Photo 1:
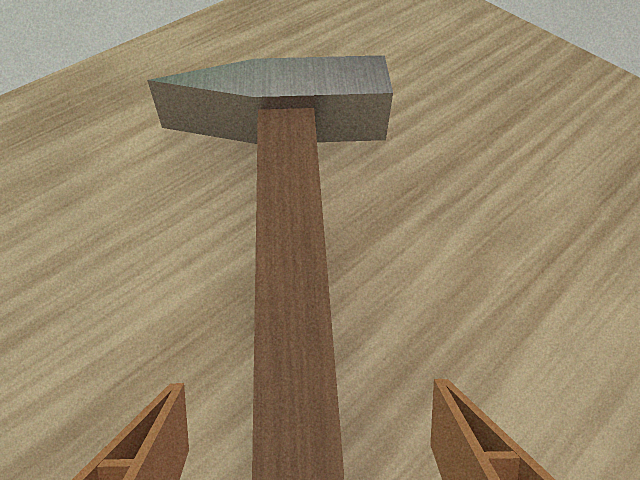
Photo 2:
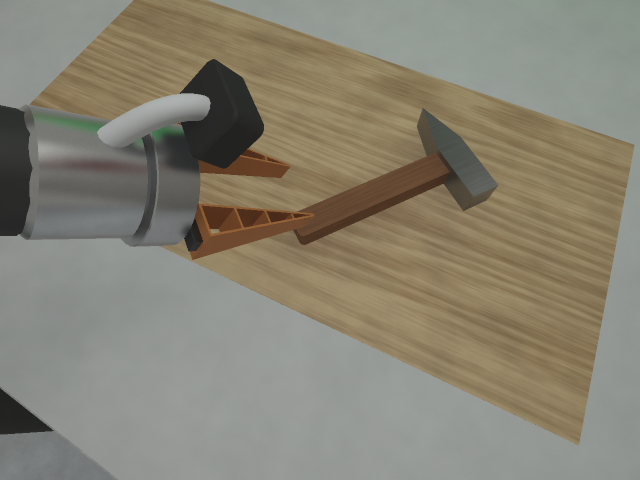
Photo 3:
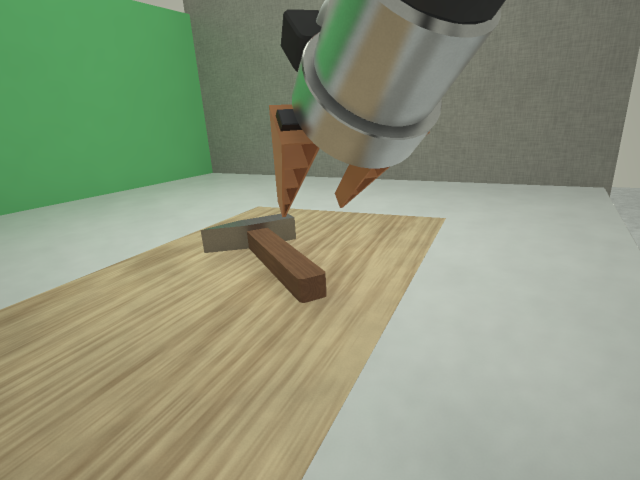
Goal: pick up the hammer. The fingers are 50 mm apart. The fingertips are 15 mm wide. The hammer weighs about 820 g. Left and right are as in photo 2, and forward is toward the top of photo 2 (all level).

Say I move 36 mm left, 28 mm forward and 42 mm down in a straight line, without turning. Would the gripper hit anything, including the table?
No.
